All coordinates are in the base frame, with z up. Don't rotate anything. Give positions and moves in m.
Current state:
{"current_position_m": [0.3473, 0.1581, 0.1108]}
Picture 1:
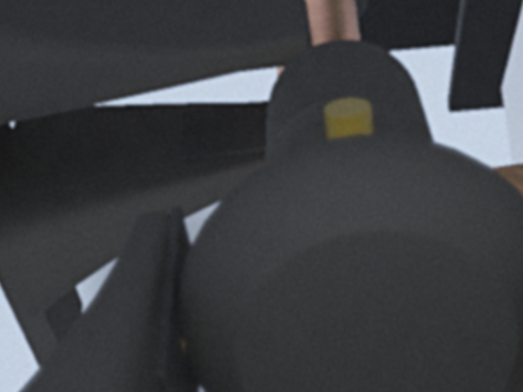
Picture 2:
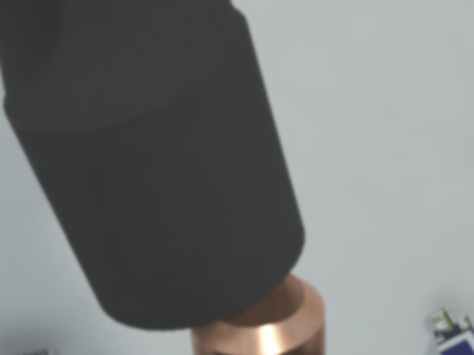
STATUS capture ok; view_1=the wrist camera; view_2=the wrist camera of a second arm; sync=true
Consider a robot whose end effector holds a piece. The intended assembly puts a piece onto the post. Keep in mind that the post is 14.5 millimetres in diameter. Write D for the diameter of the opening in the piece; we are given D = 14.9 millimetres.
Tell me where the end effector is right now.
[0.3473, 0.1581, 0.1108]
